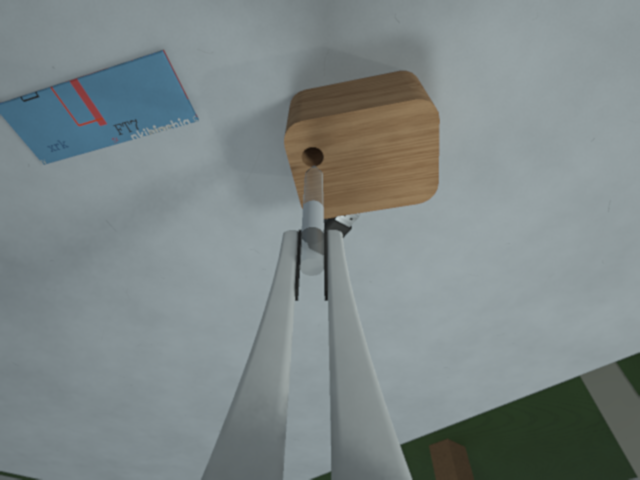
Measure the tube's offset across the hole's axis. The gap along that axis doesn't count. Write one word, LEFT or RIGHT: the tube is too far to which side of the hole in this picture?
RIGHT
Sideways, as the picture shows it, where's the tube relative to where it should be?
Too far right
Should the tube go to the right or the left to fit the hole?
It should go to the left.
